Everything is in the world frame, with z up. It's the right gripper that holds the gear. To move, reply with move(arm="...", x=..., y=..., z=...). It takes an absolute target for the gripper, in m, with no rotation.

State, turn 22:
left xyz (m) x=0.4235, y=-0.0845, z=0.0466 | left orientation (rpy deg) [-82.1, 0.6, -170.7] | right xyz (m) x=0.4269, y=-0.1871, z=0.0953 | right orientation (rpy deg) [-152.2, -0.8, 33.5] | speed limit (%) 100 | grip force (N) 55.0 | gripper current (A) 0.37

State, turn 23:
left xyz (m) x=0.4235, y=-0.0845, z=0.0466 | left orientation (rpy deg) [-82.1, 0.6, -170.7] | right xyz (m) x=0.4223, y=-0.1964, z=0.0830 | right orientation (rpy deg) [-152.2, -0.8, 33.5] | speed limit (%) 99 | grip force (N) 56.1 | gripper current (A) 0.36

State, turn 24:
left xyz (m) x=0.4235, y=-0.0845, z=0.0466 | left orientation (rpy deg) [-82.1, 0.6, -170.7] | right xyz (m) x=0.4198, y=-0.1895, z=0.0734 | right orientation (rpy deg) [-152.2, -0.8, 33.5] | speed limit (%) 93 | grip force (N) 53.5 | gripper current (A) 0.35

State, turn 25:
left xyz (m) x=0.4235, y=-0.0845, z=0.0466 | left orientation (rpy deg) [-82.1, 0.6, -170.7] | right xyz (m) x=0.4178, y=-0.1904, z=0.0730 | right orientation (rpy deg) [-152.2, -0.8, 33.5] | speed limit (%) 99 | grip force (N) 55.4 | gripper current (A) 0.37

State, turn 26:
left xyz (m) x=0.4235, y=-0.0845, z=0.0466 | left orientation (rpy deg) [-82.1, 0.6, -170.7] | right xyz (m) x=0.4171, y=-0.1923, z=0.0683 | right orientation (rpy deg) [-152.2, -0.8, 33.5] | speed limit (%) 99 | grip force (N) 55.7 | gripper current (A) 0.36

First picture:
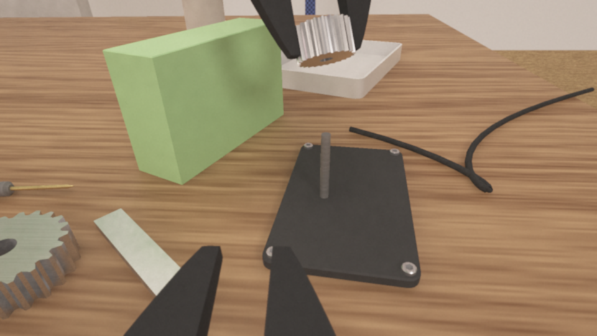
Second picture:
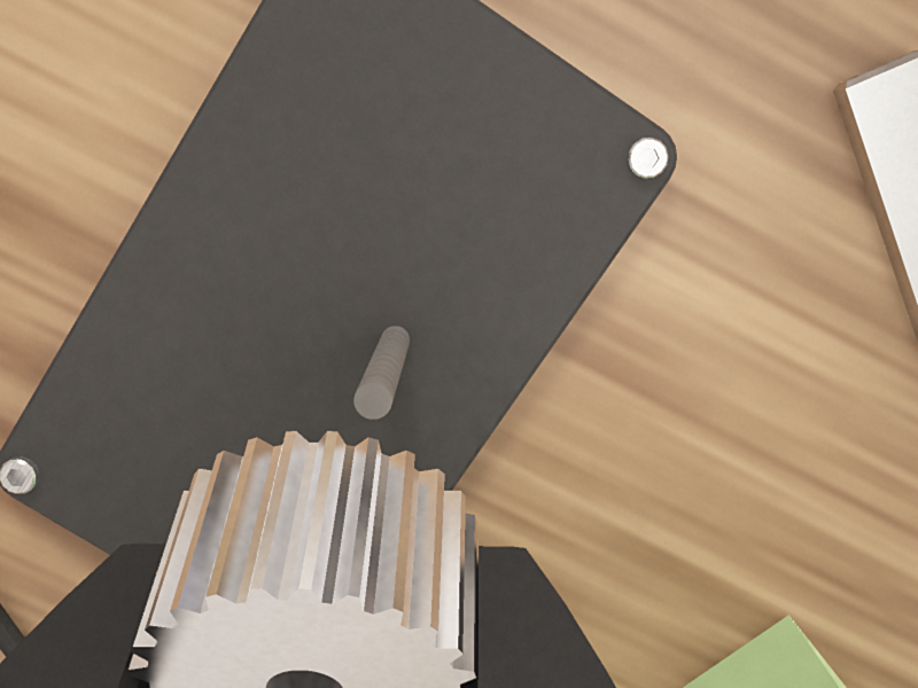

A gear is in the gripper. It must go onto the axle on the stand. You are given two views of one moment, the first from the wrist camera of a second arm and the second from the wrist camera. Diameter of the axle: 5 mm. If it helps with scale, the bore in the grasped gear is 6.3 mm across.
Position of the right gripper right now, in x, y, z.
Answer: x=0.4171, y=-0.1923, z=0.0683
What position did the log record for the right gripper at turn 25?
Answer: x=0.4178, y=-0.1904, z=0.0730
